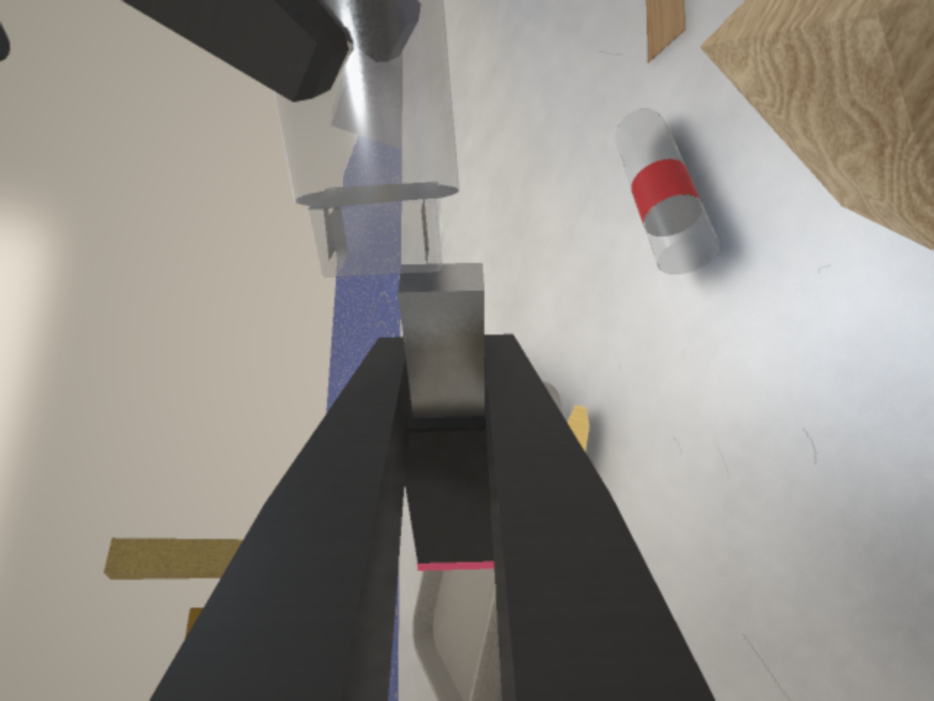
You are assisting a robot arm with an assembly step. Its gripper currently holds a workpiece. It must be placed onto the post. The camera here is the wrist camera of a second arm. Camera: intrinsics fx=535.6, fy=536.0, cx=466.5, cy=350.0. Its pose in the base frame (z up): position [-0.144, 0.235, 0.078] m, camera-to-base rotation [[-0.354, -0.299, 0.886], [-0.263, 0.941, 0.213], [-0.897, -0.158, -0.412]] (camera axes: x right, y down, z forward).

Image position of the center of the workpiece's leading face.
(385, 259)

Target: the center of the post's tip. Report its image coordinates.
(441, 277)

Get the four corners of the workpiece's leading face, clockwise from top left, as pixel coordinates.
(337, 248), (443, 243), (441, 272), (320, 278)

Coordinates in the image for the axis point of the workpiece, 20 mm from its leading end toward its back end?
(372, 158)

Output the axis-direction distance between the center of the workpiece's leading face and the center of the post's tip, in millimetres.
1.9 mm

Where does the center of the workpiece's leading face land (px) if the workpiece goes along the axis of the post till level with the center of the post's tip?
(387, 267)

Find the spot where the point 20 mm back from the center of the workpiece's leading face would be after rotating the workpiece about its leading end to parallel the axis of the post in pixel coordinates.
(372, 164)

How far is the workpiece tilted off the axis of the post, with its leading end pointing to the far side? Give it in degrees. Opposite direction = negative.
-11

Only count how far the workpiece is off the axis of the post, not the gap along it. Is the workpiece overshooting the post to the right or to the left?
left

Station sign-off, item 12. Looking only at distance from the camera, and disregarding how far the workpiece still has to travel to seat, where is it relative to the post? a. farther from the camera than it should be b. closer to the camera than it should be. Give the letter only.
a

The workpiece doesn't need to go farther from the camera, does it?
No, it doesn't.

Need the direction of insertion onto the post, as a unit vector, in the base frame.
[0.35, 0.84, -0.41]

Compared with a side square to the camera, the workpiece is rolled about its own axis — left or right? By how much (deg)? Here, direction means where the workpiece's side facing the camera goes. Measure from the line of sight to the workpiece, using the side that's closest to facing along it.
left, 9°

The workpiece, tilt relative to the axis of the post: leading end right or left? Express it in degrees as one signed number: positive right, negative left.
0

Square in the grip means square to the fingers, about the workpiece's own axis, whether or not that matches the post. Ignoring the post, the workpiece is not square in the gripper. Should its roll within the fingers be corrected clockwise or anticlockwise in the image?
Clockwise

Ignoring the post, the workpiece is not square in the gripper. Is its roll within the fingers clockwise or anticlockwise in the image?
Anticlockwise

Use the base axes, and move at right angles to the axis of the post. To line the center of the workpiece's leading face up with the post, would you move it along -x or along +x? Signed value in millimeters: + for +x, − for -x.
-7.5

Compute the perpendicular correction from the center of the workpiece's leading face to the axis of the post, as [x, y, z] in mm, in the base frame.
[-7.5, -1.5, -9.5]
